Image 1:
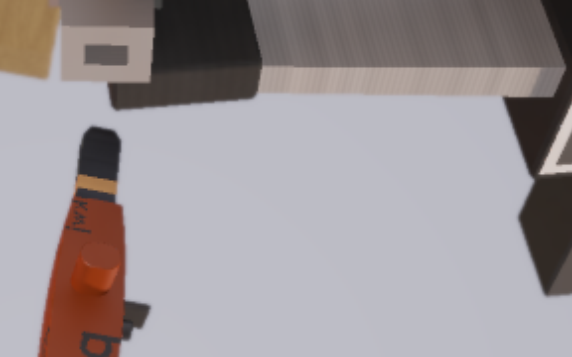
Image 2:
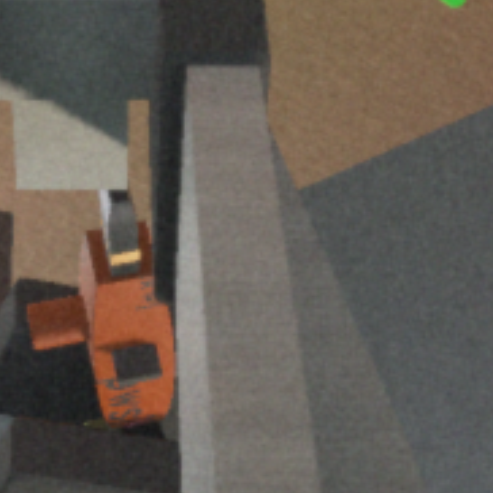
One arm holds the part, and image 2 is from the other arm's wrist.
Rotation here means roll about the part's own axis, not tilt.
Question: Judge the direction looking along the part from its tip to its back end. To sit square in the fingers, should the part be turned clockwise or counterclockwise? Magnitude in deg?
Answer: Clockwise, 10°

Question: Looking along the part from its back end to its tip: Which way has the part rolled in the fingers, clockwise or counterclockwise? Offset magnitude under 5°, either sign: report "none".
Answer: Clockwise
